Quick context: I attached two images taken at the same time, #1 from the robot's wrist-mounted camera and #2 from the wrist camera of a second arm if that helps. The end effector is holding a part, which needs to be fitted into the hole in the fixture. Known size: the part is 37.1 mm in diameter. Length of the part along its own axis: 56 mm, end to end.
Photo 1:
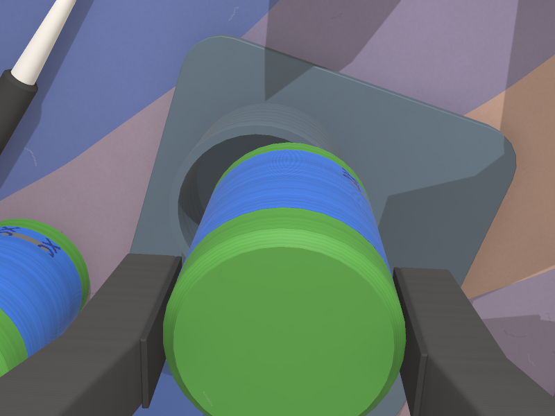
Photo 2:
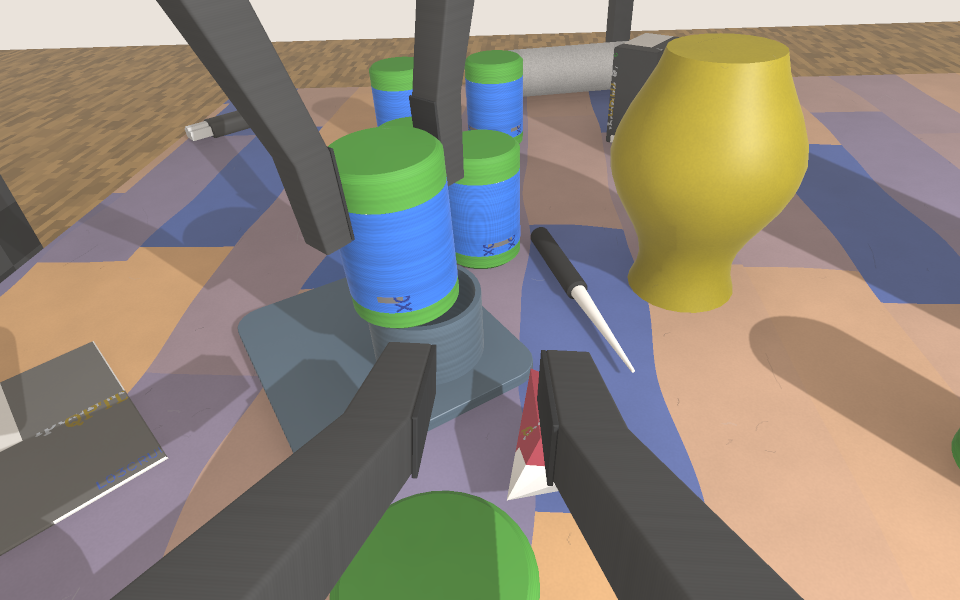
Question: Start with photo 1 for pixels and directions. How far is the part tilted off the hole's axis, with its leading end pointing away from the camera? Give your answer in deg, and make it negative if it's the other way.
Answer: 1
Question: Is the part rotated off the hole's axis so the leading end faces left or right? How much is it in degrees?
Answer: left, 2°
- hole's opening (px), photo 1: [258, 214]
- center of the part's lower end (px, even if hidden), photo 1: [289, 219]
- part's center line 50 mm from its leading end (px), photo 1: [284, 330]
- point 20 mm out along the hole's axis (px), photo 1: [248, 247]
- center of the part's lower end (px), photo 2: [407, 297]
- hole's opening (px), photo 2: [422, 292]
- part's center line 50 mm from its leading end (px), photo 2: [382, 166]
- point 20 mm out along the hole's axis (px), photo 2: [416, 245]
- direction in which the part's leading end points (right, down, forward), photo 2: [0.07, 0.77, 0.63]
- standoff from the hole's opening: 2.5 mm
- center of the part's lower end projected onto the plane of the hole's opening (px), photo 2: [408, 302]
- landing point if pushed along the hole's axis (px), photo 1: [290, 215]
